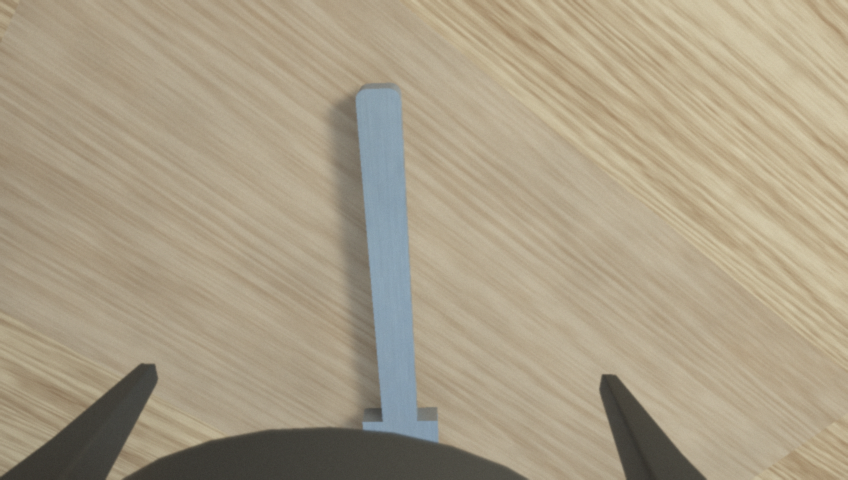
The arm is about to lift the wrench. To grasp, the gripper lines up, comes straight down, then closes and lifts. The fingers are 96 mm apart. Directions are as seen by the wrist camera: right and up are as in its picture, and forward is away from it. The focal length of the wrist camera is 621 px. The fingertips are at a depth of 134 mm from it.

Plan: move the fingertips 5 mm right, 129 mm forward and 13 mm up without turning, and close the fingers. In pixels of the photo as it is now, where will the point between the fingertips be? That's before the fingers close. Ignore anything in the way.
(411, 279)

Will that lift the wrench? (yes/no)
yes

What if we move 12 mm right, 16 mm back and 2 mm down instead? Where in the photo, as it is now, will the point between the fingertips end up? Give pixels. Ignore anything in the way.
(433, 404)

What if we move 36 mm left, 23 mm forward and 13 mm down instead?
(241, 408)

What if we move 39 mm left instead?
(197, 376)
